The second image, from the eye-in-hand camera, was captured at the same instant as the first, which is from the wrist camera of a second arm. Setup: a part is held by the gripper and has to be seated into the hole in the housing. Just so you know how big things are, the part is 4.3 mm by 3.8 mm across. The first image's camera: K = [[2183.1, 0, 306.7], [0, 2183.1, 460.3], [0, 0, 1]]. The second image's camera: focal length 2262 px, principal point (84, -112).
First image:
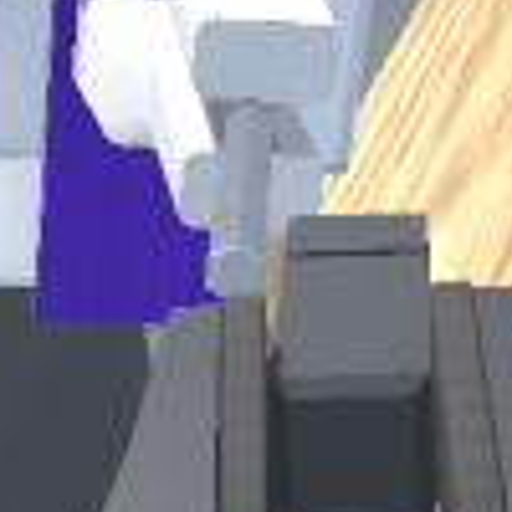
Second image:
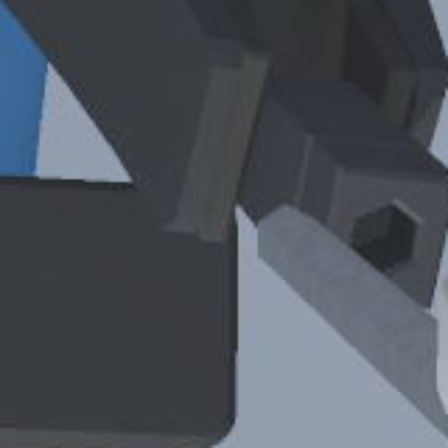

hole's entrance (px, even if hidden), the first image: (362, 280)
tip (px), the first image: (235, 274)
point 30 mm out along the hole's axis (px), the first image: (370, 121)
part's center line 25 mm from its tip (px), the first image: (244, 182)
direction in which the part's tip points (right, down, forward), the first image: [0.00, 0.36, -0.93]
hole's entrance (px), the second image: (387, 240)
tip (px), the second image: (285, 236)
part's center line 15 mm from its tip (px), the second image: (351, 294)
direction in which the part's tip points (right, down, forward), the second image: [-0.17, -0.08, 0.98]
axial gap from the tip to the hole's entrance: 3.2 mm
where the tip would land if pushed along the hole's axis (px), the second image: (271, 219)
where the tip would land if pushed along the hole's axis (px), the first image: (231, 294)

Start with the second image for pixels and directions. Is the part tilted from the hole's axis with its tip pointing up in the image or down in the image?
down

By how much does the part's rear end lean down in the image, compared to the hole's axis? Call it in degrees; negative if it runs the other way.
-7.4

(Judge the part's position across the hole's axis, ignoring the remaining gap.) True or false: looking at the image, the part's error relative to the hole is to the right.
False

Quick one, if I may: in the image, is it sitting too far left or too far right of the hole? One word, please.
left

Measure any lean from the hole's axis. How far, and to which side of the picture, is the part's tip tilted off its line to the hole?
1.8° to the right

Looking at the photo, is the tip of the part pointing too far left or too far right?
It's pointing too far right.

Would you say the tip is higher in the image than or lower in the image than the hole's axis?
higher

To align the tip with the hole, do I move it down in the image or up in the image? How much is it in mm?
down, 2.0 mm

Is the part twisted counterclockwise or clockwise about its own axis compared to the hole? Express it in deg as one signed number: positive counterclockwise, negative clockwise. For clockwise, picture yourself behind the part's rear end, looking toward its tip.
+10.0

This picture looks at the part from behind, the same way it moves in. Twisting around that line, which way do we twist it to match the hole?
Clockwise.
